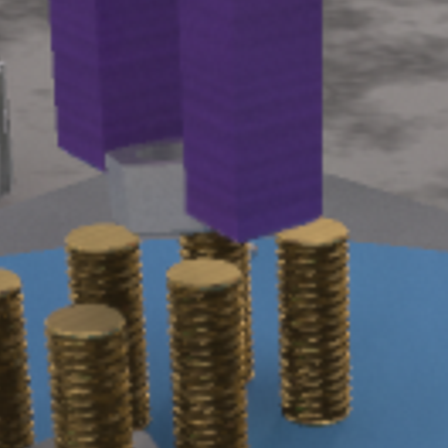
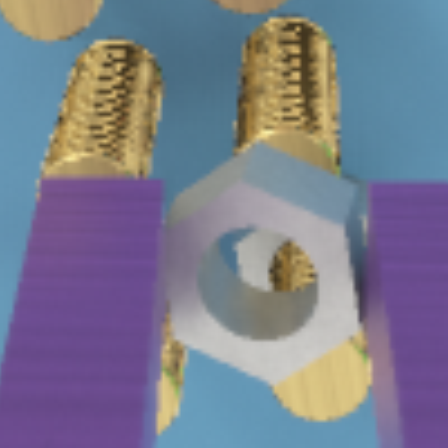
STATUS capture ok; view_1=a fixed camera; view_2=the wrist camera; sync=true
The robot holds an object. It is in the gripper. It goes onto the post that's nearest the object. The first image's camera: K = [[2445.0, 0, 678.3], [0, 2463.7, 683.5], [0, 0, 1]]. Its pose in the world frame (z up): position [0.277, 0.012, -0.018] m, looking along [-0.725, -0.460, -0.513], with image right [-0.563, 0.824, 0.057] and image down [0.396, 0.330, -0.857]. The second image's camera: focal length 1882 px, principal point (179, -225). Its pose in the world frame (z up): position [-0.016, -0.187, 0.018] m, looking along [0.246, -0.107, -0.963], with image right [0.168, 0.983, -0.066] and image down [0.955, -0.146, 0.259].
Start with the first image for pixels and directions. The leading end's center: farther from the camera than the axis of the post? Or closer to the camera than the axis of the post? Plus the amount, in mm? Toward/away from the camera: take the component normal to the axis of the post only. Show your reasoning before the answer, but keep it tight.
The first image: leading end at (183, 219), post at (203, 271)
The second image: leading end at (274, 238), post at (285, 177)
Let g be the gap along the axis, d the offset away from the first image's camera, and s the offset to the right in the first image
s ≈ -2.3 mm
In the first image it looks 6.6 mm out along the axis: 0.93 g + 0.37 d = 6.6
In the second image it looks -0.9 mm across the axis (right is positive): -0.82 d + 0.57 s = -0.9
Solving: g = 7.3 mm, d = -0.5 mm
Final answer: Closer, 0.5 mm

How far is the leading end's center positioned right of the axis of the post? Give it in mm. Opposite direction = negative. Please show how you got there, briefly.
Leading end at (183, 219), post at (203, 271)
Gap along the axis ≈ 7.3 mm
Pushed straight on, it lands at (186, 273)
Its miss has a component of 17.8 px left
Scale that way ≈ 7.91 px/mm
Offset = 17.8 / 7.91 = 2.3 mm
Final answer: -2.3

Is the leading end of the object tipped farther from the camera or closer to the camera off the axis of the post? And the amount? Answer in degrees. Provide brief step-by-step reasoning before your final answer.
If it were straight, the object would be seen about 70° from end-on
It's seen about 78° from end-on
Its tail end leans 78 - 70 = 8° farther from the camera, so its leading end points closer to the camera
Final answer: Closer, 8 degrees

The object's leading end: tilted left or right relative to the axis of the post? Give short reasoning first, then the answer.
Leading end at (183, 219)
10 mm back along its center line: (175, 139)
If it were straight, that would be at (179, 142)
The difference has a component of 4.5 px left
At about 8.14 px/mm, that's 4.5 / 8.14 = 0.6 mm
Its tail end leans asin(0.6 / 10) = 3° that way, so its leading end points right
Final answer: Right
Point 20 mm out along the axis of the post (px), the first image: (197, 119)
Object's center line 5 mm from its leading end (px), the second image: (264, 264)
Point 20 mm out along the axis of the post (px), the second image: (283, 293)
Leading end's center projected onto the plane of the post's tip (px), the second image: (275, 198)
